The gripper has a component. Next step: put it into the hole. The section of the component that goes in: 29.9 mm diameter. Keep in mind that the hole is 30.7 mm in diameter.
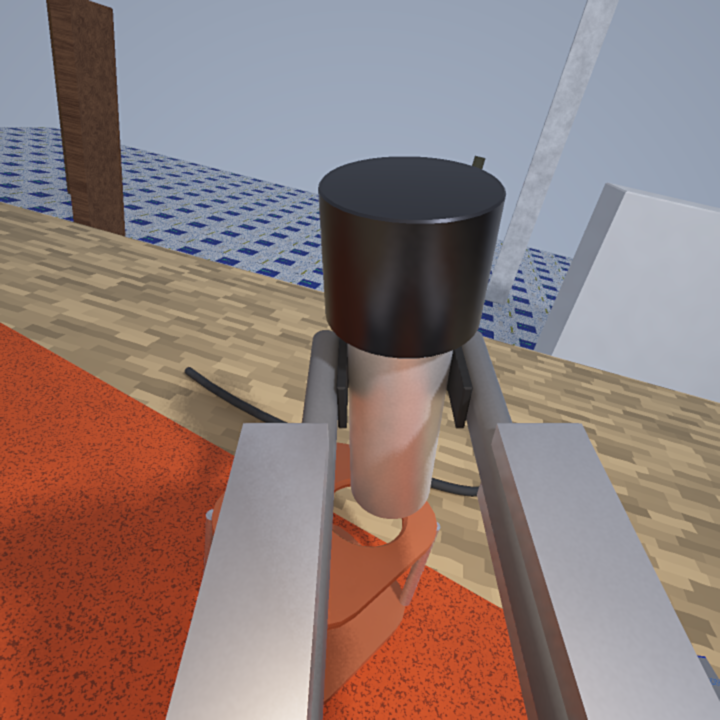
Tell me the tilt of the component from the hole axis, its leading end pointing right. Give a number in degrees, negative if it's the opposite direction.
8
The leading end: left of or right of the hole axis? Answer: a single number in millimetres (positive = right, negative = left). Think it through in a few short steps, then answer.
Leading end at (390, 483), hole at (365, 509)
Gap along the axis ≈ 11.7 mm
Pushed straight in, it lands at (383, 505)
Its miss has a component of 16.3 px right
Scale that way ≈ 2.61 px/mm
Offset = 16.3 / 2.61 = 6.2 mm
=> 6.2
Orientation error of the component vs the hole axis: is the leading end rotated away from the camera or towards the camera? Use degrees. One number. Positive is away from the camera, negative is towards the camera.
13
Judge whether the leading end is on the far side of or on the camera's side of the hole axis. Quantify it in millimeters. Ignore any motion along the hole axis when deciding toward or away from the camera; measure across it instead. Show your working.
Leading end at (390, 483), hole at (365, 509)
Gap along the axis ≈ 11.7 mm
Pushed straight in, it lands at (383, 505)
Its miss has a component of 10.3 px away from the camera
Scale that way ≈ 1.93 px/mm
Offset = 10.3 / 1.93 = 5.3 mm
=> 5.3 mm to the far side
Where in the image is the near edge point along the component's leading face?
(381, 517)
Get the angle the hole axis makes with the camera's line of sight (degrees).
44
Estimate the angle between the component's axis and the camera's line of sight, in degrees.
35
